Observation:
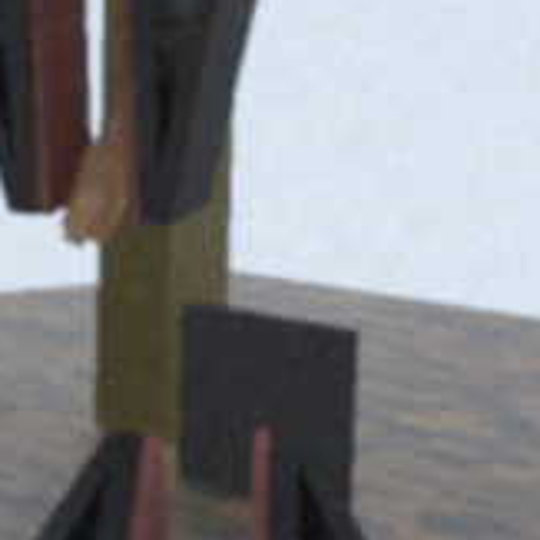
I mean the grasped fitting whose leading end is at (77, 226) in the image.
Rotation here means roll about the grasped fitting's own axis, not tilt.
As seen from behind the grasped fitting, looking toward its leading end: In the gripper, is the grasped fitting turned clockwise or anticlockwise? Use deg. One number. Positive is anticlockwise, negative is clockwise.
29
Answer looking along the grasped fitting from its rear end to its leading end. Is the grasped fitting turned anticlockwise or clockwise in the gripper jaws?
anticlockwise
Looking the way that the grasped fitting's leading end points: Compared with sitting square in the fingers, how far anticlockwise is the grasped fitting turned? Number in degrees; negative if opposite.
29
